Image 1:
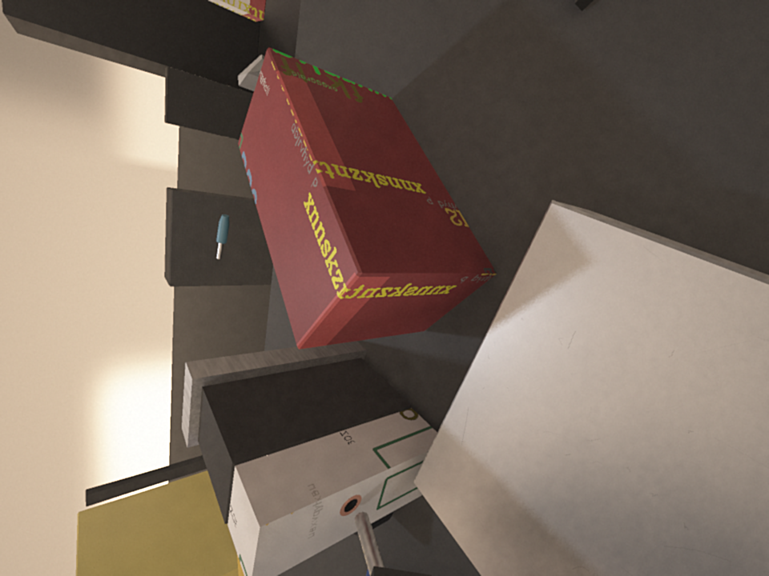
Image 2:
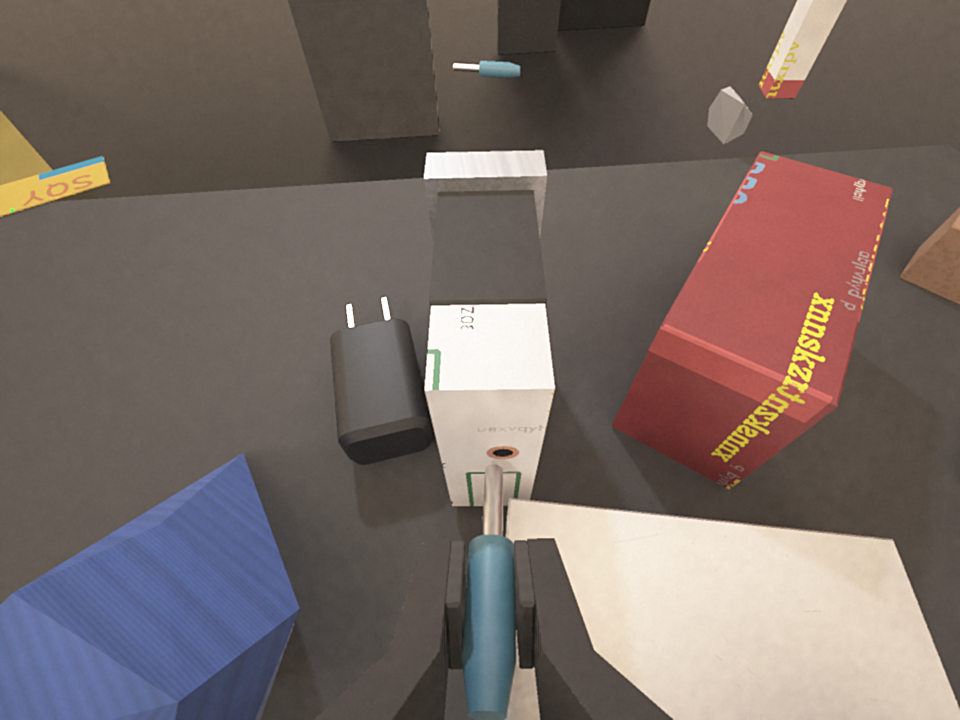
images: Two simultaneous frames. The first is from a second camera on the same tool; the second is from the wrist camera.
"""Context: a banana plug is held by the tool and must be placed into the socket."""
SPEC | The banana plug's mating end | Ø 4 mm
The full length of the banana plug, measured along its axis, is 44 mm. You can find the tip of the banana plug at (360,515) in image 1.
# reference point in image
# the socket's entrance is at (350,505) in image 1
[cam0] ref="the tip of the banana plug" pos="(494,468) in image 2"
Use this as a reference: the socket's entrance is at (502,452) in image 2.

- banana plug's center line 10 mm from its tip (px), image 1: (371,551)
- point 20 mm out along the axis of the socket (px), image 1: (393,571)
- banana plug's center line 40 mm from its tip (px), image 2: (488,686)
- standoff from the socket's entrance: 2.7 mm
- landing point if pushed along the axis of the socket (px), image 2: (493,456)
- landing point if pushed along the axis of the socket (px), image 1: (355,507)
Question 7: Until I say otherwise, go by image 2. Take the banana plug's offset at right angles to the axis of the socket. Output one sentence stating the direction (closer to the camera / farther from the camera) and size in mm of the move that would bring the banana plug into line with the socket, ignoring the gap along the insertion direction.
Move it 2.0 mm closer to the camera.
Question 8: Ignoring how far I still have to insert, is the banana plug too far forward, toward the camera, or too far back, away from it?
It's too far back.
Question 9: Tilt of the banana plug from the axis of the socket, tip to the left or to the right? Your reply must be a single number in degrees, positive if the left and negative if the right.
-2.2
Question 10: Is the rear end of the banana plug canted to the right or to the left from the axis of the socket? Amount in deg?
left, 2.2 deg
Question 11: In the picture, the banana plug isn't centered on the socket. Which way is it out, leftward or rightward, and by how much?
Leftward, 2.0 mm
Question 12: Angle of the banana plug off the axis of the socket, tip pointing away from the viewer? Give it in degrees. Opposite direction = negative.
16.2
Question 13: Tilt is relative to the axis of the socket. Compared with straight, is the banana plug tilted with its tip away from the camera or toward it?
It's tilted with its tip away from the camera.
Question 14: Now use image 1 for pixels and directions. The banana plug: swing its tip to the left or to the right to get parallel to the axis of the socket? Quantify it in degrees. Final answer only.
left, 15.1 deg
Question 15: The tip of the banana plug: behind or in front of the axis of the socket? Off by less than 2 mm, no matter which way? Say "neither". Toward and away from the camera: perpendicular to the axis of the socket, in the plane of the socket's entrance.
behind
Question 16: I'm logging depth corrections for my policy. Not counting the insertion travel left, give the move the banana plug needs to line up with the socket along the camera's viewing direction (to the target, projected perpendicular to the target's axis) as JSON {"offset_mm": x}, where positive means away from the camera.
{"offset_mm": -2.8}
